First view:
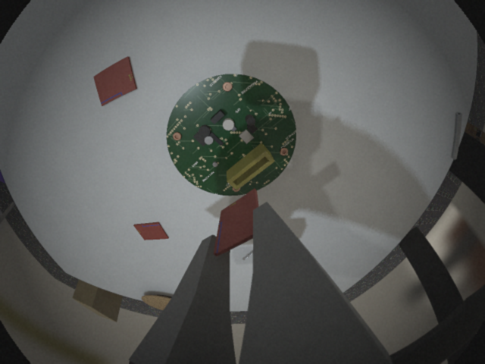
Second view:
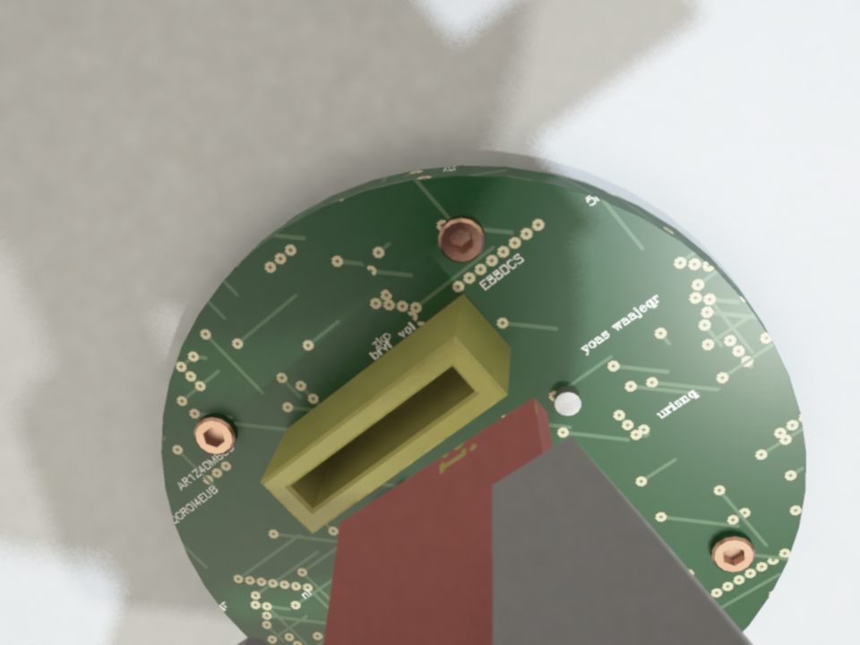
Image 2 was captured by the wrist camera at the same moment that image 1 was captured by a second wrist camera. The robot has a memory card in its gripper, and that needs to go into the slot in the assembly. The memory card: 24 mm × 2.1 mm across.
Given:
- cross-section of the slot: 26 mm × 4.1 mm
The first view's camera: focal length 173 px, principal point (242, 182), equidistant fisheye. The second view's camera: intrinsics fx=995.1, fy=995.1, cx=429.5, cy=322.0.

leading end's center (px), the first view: (238, 201)
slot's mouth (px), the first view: (250, 172)
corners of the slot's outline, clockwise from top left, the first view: (232, 182), (265, 156), (269, 161), (237, 186)
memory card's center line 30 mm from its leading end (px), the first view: (236, 241)
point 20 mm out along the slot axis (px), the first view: (255, 191)
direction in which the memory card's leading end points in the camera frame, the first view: [0.01, -0.47, 0.88]
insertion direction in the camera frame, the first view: [-0.08, -0.55, 0.83]
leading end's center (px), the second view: (439, 467)
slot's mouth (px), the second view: (379, 441)
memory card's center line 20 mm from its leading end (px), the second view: (439, 618)
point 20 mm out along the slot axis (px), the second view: (349, 540)
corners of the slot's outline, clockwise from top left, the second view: (289, 487), (451, 367), (475, 392), (312, 510)
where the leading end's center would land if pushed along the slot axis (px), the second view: (454, 387)
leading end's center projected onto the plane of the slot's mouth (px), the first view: (236, 182)

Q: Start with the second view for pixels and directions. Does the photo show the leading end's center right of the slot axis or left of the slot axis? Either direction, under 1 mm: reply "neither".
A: right

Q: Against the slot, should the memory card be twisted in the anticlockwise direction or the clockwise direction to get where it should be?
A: anticlockwise

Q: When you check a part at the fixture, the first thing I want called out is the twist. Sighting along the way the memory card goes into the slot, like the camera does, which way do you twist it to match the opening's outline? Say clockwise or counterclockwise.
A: counterclockwise

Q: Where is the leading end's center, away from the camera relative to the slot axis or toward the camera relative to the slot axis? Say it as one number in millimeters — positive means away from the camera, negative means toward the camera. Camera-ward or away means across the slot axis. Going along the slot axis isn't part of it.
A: -9.3

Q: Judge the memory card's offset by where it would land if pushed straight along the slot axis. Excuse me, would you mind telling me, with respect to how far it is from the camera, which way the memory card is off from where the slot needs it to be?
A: Too near the camera

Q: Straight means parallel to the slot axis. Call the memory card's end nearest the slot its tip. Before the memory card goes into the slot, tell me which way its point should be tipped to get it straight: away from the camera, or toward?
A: Away

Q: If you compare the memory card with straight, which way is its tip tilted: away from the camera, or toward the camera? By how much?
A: Toward the camera, 4.5 degrees

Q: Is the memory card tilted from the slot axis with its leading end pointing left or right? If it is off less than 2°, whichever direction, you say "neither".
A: left

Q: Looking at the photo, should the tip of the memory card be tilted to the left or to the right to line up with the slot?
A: To the right.
